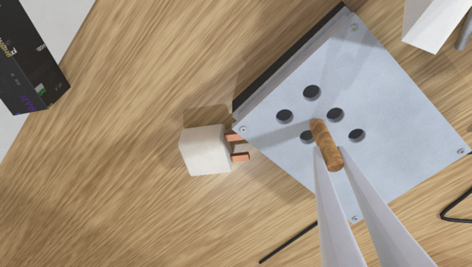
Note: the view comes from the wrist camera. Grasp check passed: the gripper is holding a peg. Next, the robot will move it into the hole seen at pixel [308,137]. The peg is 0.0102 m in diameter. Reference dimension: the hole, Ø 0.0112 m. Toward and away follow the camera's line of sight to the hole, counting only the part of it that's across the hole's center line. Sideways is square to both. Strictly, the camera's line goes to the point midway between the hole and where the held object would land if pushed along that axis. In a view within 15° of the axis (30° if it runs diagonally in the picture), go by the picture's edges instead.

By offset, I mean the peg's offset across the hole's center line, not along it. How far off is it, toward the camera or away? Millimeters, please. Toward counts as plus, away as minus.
+8.3 mm
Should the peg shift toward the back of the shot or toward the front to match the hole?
Toward the back
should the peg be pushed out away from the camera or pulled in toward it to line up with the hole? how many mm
pushed out away from the camera, 8.3 mm
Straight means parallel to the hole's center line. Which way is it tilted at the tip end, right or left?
left
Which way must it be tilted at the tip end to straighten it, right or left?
right
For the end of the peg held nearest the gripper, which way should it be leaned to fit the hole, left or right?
left
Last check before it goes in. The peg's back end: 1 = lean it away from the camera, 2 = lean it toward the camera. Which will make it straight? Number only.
2
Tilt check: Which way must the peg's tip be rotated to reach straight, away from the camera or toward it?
The tip must be rotated 3° away from the camera.
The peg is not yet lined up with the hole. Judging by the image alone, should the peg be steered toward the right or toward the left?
Toward the left
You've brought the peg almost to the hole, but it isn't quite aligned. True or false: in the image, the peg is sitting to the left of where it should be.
False
